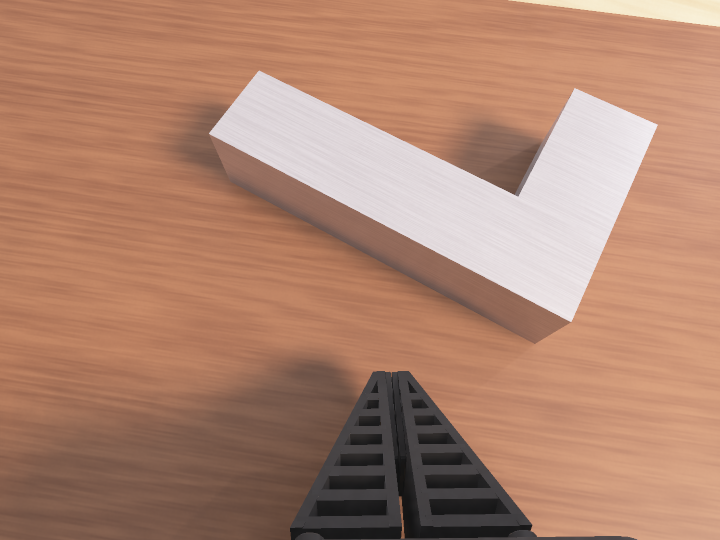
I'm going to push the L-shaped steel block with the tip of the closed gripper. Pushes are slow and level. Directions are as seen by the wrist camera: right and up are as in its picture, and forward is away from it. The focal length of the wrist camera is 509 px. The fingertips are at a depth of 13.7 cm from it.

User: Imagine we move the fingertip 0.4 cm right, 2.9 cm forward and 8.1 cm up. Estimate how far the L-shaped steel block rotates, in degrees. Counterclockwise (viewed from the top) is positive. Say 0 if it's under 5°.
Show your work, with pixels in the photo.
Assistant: The push goes from [390, 390] to [395, 121].
In the photo, it goes mostly up.
The center of mass is at [445, 200]. Projected to the push's height, it's at [448, 194].
The push's line passes left of the center of mass.
Pushing up, left of the center of mass, turns it clockwise.
Answer: -36

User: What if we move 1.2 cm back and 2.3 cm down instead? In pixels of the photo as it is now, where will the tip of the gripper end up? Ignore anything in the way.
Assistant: [393, 496]
